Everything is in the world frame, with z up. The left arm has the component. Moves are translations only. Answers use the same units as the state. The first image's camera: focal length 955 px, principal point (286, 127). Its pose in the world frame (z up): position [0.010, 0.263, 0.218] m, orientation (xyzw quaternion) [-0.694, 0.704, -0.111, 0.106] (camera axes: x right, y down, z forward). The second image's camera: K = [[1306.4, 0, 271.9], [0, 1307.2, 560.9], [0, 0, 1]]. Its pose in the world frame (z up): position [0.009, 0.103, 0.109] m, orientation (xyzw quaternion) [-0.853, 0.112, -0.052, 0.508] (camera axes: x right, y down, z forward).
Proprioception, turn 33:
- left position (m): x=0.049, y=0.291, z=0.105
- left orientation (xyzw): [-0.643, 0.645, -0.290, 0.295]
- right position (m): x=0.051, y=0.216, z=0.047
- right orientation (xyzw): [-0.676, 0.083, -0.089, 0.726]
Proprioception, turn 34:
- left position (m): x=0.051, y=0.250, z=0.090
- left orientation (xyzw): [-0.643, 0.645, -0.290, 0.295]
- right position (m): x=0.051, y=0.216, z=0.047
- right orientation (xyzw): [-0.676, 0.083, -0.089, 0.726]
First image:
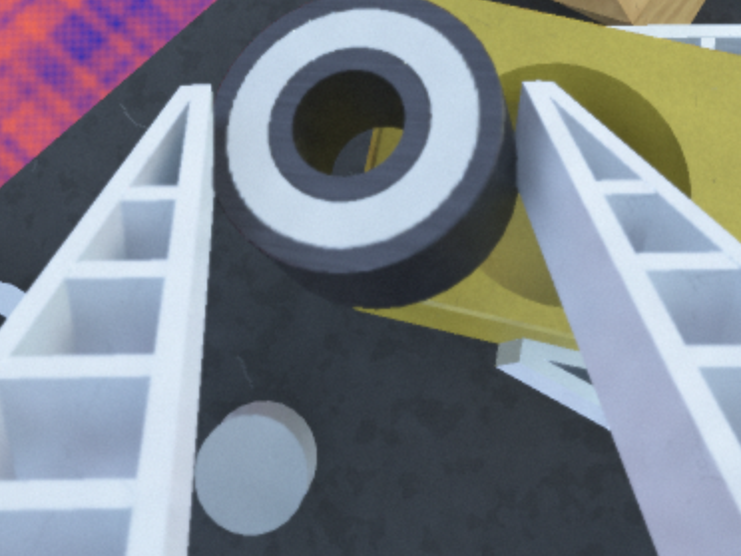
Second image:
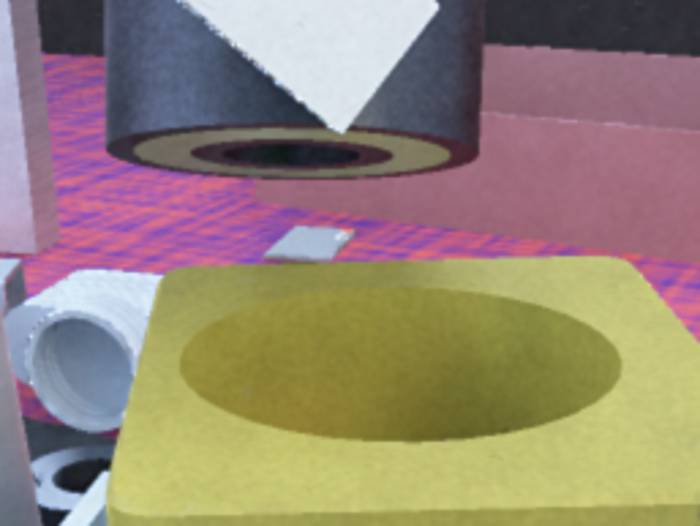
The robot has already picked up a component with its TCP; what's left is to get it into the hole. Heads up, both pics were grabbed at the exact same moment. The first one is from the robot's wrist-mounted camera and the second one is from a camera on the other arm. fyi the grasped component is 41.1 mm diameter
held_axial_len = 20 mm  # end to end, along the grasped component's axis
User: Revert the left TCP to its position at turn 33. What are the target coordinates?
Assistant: x=0.049, y=0.291, z=0.105
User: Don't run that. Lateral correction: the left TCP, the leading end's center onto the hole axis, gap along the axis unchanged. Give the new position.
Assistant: x=0.053, y=0.218, z=0.090
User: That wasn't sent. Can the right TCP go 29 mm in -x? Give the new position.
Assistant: x=0.022, y=0.216, z=0.047
